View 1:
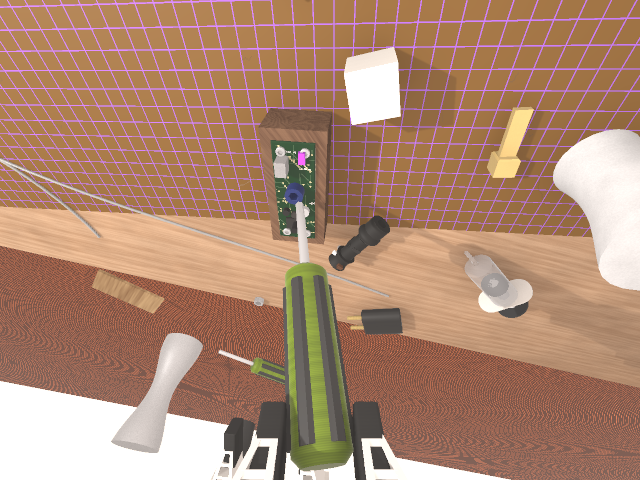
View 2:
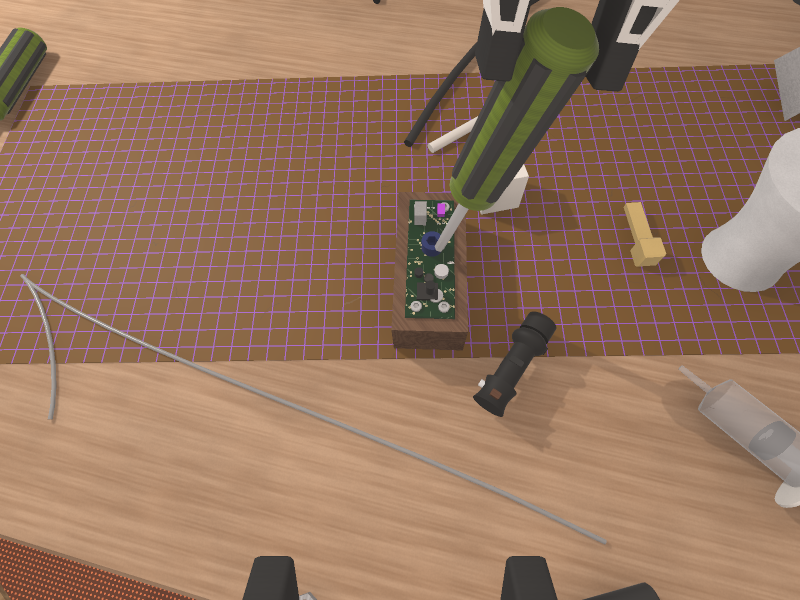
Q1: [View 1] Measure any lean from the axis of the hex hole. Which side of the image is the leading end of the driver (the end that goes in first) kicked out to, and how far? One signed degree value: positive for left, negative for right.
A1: 13°

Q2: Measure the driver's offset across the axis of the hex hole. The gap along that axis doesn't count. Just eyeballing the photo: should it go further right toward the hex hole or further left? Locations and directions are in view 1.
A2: It should go further left.

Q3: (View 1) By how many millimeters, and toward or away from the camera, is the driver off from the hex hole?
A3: 3.5 mm away from the camera.

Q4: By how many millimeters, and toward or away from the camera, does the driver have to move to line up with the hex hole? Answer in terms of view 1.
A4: 3.5 mm toward the camera.

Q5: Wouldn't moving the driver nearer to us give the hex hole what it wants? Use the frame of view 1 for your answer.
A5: Yes
